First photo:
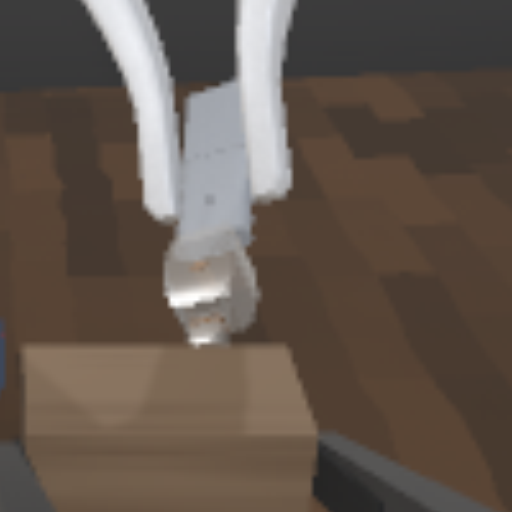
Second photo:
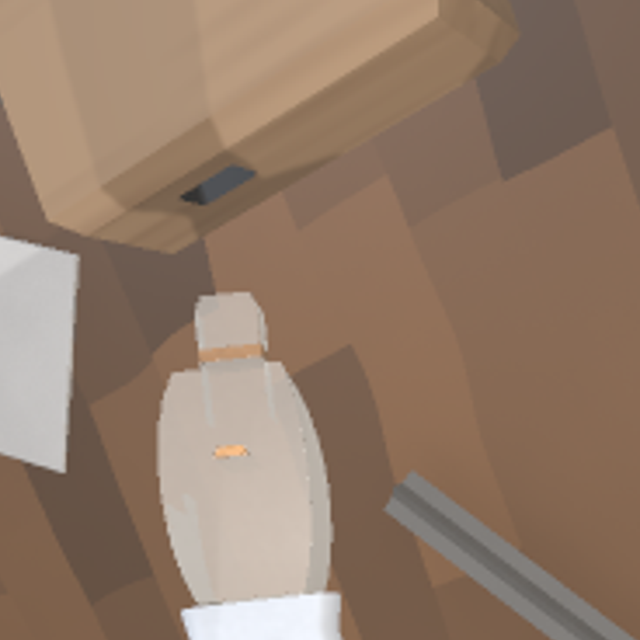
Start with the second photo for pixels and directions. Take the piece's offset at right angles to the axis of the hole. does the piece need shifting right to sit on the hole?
yes
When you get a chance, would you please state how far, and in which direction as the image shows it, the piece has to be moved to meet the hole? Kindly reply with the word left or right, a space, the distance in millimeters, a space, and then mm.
right 2 mm
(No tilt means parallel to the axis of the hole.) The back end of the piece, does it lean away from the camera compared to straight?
No
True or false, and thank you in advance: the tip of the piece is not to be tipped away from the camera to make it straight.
True
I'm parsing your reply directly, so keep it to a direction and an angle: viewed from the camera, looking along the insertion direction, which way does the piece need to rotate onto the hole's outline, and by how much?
counterclockwise 25°
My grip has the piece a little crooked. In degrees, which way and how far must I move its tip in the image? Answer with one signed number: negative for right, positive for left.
14°
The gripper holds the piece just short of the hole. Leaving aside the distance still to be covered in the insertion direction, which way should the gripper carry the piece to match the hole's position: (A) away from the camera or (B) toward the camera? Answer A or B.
B
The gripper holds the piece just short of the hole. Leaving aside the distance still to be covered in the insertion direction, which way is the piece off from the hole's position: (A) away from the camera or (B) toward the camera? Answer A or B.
A
